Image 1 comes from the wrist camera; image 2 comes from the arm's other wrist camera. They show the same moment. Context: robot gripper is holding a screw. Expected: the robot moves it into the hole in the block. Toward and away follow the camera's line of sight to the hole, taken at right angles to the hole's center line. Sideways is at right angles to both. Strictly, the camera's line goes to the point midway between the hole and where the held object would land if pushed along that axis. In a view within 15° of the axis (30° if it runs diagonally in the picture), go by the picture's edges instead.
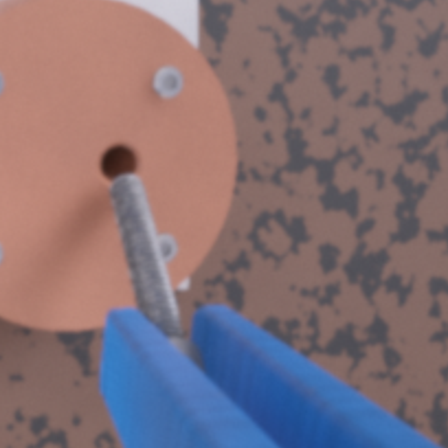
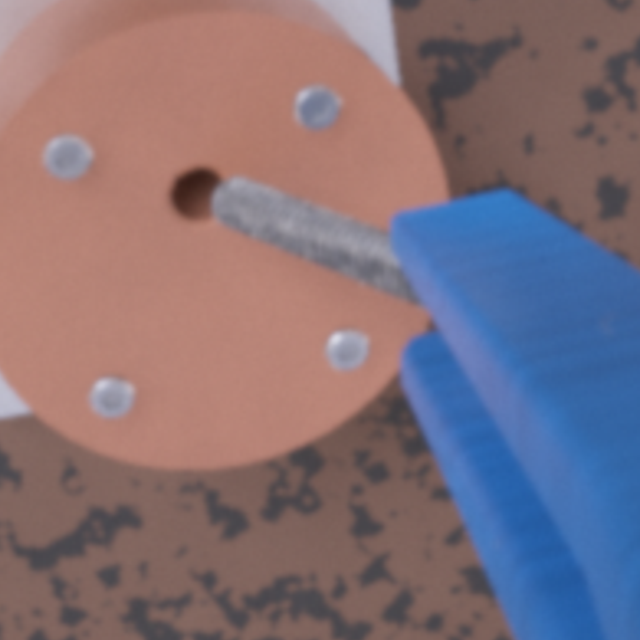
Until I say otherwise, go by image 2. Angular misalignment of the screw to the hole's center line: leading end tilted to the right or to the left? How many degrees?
left, 28°
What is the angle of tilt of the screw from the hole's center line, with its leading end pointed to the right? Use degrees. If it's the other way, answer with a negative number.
-28
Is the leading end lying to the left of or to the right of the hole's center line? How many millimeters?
right, 3.0 mm
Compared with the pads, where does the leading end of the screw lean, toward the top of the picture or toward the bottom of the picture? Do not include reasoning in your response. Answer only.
up
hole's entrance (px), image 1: [119, 165]
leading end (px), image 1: [126, 187]
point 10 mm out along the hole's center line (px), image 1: [135, 176]
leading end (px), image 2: [231, 200]
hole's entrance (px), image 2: [200, 197]
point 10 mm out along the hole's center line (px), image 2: [213, 229]
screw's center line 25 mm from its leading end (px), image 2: [387, 262]
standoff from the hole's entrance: 3.5 mm
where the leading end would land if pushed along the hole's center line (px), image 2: [226, 189]
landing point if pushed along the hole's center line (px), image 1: [120, 182]
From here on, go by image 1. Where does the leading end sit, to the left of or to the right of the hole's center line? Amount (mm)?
right, 0.3 mm
